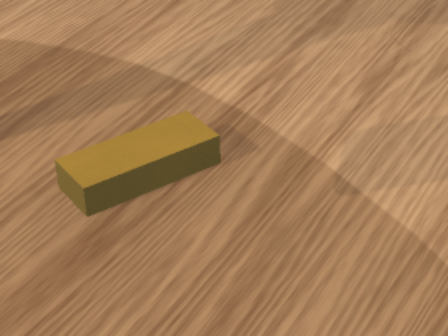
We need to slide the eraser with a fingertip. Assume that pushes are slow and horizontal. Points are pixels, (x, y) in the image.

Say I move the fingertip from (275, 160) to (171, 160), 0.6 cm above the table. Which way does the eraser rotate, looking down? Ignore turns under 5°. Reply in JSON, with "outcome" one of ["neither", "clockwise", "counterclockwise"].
{"outcome": "counterclockwise"}
